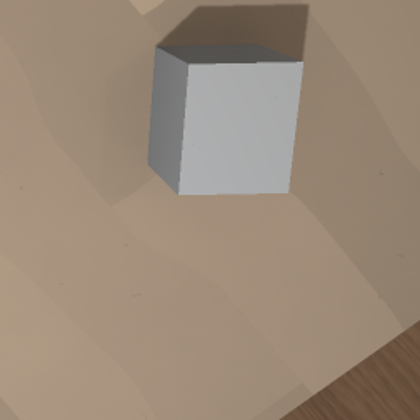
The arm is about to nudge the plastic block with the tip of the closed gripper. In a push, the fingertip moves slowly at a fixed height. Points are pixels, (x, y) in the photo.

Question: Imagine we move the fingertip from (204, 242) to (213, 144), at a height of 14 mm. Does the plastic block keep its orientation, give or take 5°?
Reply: Yes.

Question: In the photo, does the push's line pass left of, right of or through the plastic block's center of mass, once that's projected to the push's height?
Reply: Through it

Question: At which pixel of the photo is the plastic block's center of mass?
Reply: (219, 116)

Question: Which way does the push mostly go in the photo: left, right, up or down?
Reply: up
